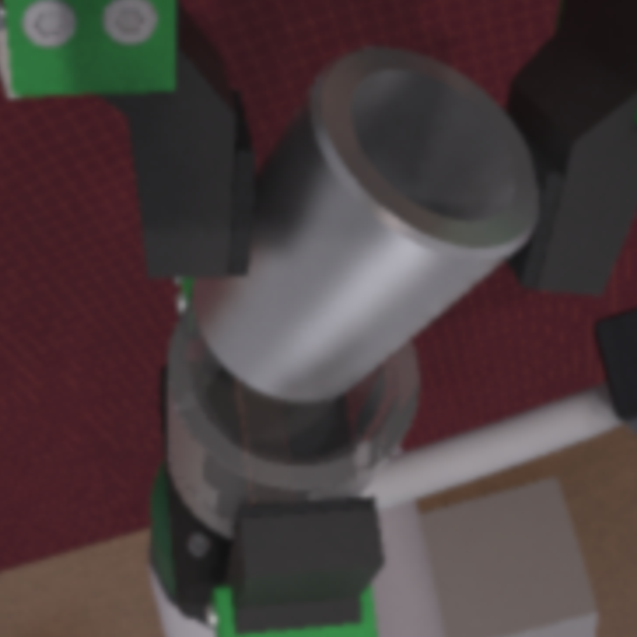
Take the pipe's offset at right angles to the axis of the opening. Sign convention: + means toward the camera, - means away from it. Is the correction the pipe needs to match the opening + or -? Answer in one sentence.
The correction is +.
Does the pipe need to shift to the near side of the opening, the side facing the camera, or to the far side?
near
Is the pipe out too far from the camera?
Yes
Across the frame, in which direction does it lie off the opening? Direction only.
left
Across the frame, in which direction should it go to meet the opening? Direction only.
right
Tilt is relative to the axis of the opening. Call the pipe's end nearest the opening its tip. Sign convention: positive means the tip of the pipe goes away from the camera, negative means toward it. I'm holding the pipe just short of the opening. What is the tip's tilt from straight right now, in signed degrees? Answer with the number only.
-5
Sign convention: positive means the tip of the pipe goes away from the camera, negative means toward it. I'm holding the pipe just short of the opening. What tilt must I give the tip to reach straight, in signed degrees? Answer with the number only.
5
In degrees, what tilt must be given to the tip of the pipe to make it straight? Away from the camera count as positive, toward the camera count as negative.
+5°
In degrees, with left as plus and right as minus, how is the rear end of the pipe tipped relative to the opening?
-15°
